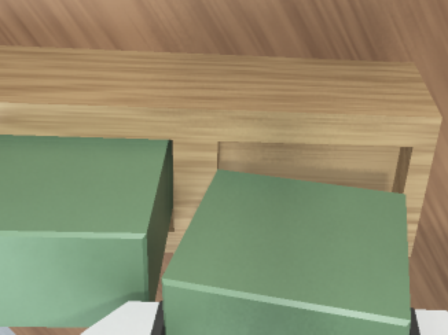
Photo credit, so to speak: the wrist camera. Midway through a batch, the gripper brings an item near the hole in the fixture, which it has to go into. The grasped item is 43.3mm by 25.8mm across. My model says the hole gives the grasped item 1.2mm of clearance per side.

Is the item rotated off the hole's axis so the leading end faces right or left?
right

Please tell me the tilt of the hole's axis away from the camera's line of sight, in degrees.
43

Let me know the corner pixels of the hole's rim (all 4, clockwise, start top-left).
[217, 141], [413, 147], [394, 235], [215, 232]

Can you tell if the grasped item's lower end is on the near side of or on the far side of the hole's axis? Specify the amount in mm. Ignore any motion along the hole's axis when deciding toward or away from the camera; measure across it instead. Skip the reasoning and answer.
4.7 mm to the far side

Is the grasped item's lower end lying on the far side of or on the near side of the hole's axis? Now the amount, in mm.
4.7 mm to the far side

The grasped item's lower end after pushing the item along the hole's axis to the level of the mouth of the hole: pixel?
[305, 206]

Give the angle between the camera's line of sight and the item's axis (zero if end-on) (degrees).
40

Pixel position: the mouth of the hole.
[311, 191]

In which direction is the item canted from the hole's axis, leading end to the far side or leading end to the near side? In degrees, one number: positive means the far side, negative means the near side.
8

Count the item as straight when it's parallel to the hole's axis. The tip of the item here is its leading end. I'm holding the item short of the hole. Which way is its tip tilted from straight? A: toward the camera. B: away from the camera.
B

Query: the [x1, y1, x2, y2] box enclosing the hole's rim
[215, 141, 413, 235]

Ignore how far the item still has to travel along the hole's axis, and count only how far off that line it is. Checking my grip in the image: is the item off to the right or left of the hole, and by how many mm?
Left, 1.8 mm

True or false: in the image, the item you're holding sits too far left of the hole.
True

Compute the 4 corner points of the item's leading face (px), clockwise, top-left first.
[221, 170], [402, 194], [392, 281], [222, 254]

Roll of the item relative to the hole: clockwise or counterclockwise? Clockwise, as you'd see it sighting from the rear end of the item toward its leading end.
counterclockwise

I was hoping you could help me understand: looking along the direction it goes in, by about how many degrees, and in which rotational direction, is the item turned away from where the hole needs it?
3° counterclockwise

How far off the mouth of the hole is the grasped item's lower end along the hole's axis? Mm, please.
6.2 mm

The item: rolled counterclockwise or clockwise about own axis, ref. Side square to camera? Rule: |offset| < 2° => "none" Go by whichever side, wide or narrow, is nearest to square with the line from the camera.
counterclockwise

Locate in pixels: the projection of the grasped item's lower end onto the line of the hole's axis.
[313, 210]

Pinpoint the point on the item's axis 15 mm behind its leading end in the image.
[297, 273]

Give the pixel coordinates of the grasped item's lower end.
[307, 226]
